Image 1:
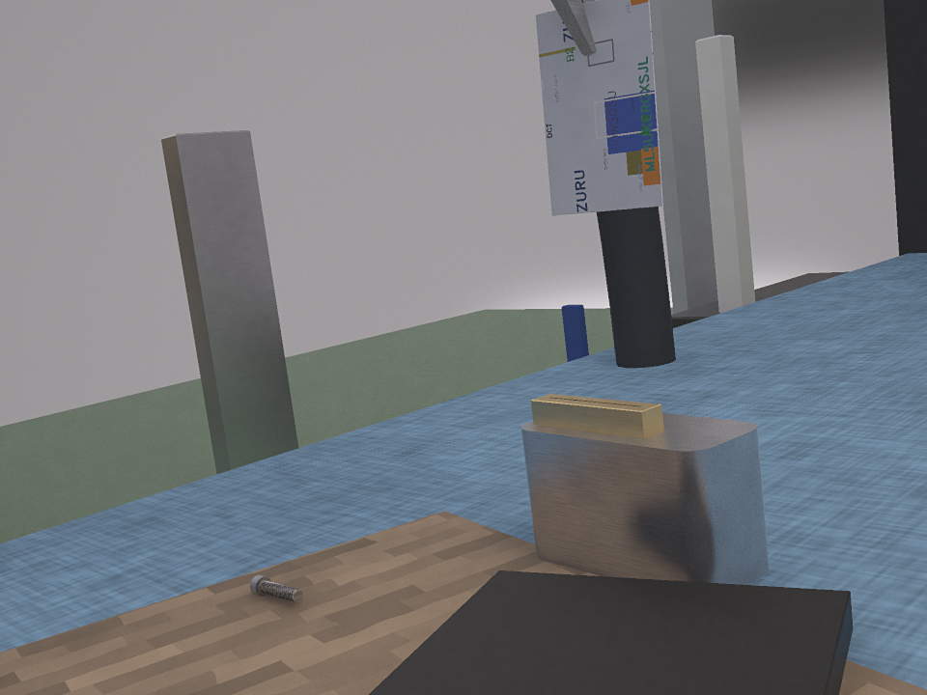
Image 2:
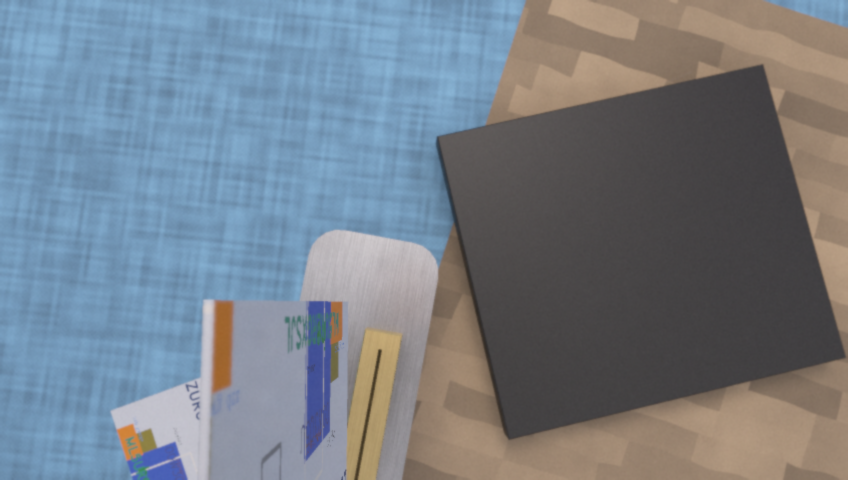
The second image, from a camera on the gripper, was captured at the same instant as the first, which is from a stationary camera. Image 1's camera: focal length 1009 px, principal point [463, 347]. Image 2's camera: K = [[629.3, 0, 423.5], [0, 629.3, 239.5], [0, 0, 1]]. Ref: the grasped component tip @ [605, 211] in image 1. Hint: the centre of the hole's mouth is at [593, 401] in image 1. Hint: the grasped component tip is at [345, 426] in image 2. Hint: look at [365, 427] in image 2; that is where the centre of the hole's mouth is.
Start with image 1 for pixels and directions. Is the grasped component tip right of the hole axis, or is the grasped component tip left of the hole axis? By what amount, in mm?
14 mm right
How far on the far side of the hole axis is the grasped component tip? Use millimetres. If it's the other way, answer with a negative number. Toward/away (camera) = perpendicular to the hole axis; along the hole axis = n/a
-10
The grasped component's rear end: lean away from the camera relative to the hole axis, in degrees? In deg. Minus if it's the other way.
1
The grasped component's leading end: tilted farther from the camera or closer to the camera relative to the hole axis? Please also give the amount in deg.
1 degree closer
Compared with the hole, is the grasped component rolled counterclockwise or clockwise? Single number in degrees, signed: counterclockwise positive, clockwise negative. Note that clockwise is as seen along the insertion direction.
10
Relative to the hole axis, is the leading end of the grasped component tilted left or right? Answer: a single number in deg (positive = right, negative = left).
-2
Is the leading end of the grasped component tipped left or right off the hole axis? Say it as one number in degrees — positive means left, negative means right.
2
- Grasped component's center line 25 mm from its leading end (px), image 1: [601, 151]
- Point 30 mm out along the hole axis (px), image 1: [585, 335]
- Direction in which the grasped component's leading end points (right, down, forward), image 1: [0.09, 0.99, 0.13]
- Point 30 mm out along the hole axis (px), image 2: [358, 448]
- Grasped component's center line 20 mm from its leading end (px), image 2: [330, 448]
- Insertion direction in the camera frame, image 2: [-0.02, 0.09, 1.00]
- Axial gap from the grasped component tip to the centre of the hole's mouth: 84 mm
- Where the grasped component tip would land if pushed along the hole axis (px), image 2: [369, 376]
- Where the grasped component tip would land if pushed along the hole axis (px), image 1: [625, 403]
